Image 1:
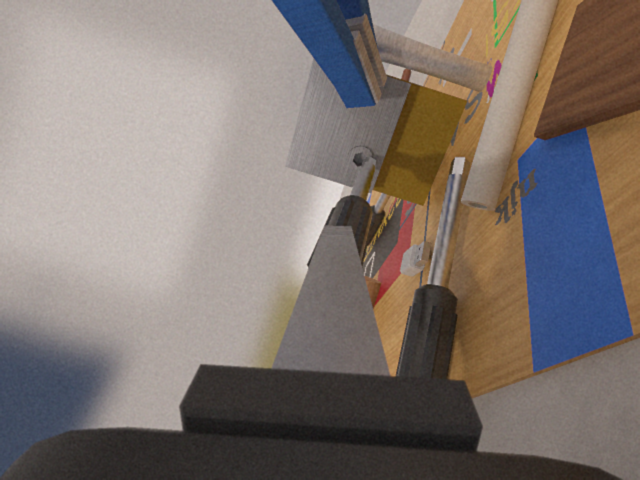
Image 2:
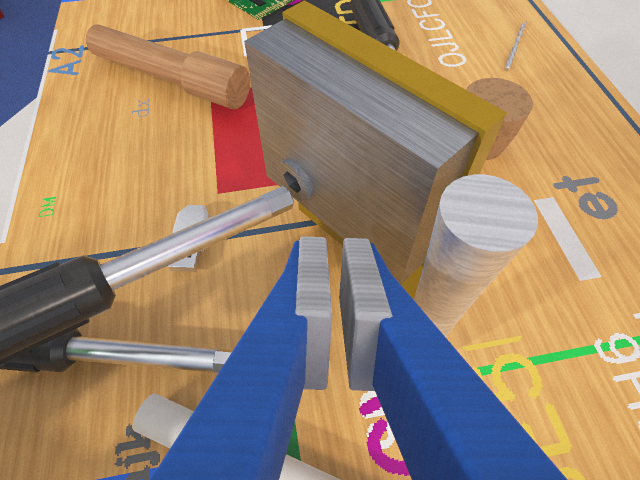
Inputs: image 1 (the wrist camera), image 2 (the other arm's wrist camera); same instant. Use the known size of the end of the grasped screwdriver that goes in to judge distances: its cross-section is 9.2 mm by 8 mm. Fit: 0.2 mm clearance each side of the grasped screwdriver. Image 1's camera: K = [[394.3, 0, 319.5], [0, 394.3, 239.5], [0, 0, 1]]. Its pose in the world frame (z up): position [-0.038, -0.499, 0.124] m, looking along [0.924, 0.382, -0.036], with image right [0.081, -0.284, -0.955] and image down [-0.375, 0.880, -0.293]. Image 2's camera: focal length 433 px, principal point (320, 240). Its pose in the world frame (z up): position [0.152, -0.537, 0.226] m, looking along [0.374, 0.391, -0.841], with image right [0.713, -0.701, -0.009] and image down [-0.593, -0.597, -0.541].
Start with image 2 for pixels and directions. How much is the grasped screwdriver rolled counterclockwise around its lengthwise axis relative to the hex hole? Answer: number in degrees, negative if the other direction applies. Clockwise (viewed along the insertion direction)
+15
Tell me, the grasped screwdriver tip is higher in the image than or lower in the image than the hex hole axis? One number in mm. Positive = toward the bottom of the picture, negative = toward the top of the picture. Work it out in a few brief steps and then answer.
Tip at (288, 196), hex hole at (292, 182)
Gap along the axis ≈ 2.3 mm
Pushed straight in, it lands at (293, 193)
Its miss has a component of 9.7 px toward the bottom of the picture
Scale that way ≈ 2.74 px/mm
Offset = 9.7 / 2.74 = 3.5 mm
Final answer: +3.5
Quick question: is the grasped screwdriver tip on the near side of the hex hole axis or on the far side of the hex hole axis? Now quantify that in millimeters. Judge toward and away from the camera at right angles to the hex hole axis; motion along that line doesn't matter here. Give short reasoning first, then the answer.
Tip at (288, 196), hex hole at (292, 182)
Gap along the axis ≈ 2.3 mm
Pushed straight in, it lands at (293, 193)
Its miss has a component of 5.7 px to the far side
Scale that way ≈ 1.08 px/mm
Offset = 5.7 / 1.08 = 5.3 mm
Final answer: 5.3 mm to the far side
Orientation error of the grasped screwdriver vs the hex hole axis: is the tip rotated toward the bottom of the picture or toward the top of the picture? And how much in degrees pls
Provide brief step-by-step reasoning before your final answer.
Tip at (288, 196)
50 mm back along its center line: (159, 254)
If it were straight, that would be at (176, 281)
The difference has a component of 31.9 px toward the top of the picture
At about 3.07 px/mm, that's 31.9 / 3.07 = 10.4 mm
Its rear end leans asin(10.4 / 50) = 12° that way, so its tip points toward the bottom of the picture
Final answer: 12 degrees down
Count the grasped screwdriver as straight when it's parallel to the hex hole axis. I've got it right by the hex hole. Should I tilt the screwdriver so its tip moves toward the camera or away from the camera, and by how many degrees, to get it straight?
Tip away from the camera, 2°
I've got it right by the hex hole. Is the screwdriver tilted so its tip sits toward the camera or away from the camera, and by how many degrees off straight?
Tip toward the camera, 2°
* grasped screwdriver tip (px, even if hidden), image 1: (369, 163)
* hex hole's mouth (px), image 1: (360, 159)
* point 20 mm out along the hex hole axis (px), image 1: (360, 165)
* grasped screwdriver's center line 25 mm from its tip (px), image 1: (364, 177)
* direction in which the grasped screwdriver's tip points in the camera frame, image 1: [0.22, -0.51, 0.83]
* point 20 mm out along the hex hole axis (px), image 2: (249, 213)
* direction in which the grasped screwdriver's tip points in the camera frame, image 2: [0.83, -0.42, 0.37]
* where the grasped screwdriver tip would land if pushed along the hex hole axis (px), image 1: (369, 162)
